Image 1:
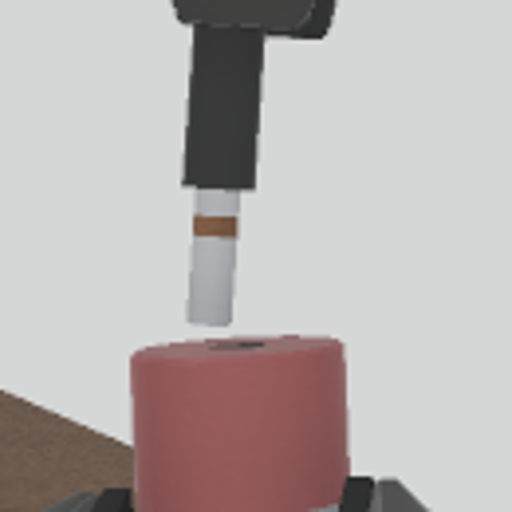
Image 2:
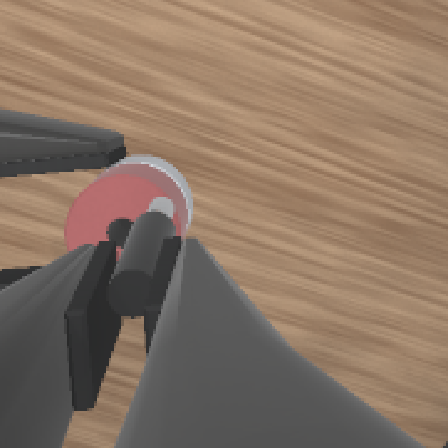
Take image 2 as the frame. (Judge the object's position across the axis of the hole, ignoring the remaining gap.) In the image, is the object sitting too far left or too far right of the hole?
Right
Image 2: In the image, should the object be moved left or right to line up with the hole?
Left
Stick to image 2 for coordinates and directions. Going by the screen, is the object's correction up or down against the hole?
The correction is down on the screen.
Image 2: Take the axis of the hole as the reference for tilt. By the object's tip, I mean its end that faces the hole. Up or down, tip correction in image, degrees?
Down 6°
